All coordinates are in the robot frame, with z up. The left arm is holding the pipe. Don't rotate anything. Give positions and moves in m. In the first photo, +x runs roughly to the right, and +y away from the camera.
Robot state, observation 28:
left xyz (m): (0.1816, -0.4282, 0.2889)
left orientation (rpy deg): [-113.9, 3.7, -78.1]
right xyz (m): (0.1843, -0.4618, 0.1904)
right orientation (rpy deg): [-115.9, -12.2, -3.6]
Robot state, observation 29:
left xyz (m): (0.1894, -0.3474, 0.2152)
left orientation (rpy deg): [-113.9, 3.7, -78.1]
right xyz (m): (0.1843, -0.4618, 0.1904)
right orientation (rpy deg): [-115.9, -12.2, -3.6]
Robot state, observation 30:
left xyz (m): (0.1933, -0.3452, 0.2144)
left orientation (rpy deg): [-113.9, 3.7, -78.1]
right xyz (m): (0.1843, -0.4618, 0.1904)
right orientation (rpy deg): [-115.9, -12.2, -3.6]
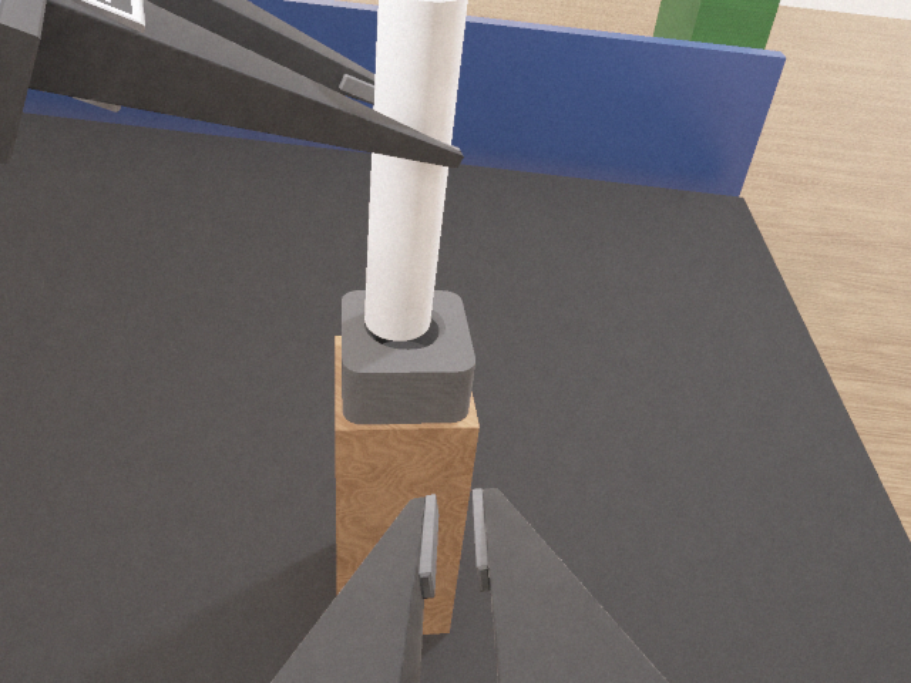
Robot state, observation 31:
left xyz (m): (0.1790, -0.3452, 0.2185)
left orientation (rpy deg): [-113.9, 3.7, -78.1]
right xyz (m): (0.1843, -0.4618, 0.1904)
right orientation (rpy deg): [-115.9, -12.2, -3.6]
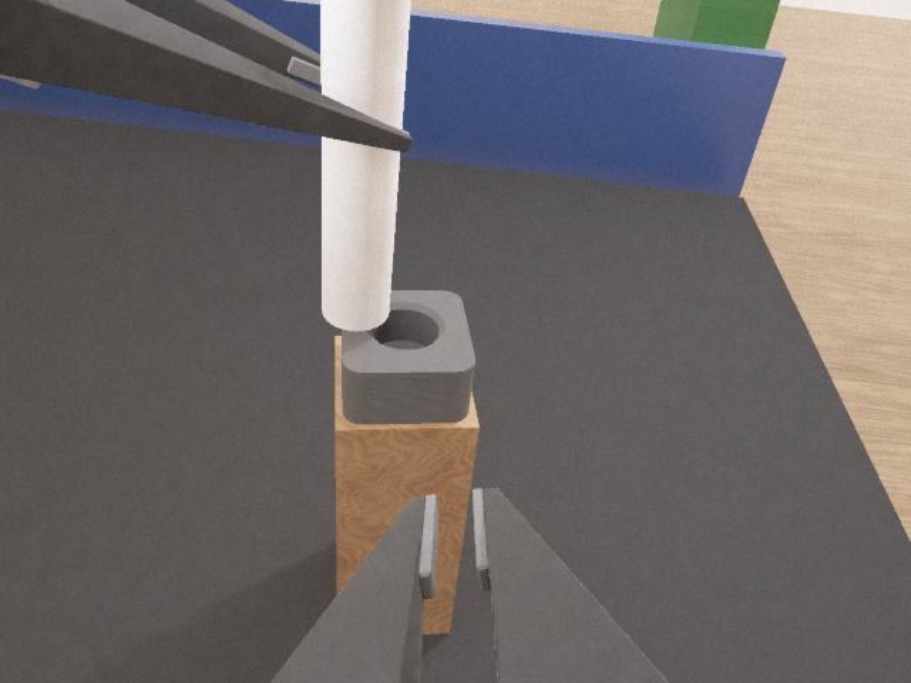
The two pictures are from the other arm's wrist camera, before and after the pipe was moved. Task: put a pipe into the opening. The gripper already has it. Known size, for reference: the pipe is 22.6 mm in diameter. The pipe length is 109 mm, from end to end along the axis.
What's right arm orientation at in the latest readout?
[-115.9, -12.2, -3.6]

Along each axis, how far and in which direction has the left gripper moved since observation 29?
(-0.0104, 0.0022, 0.0033)

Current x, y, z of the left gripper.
(0.1790, -0.3452, 0.2185)
